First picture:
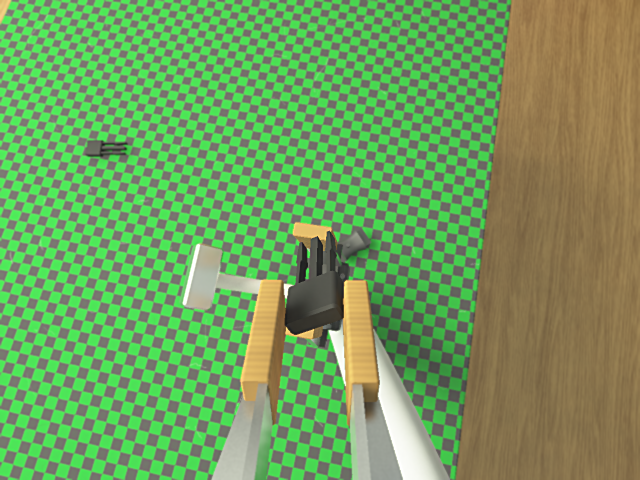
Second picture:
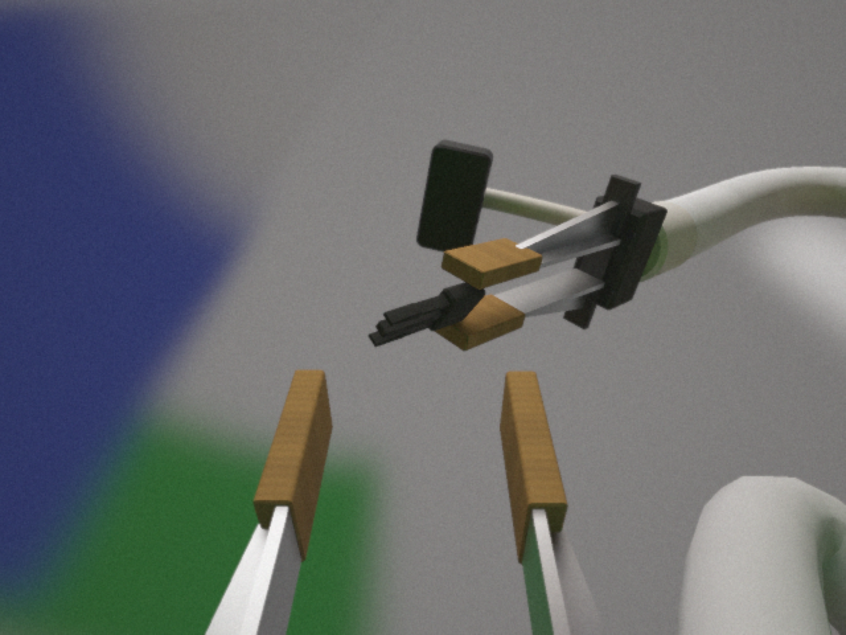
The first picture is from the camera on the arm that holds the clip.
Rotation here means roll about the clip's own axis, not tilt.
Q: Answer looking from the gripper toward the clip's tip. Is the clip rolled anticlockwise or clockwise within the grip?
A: anticlockwise
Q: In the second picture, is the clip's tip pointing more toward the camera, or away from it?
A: toward
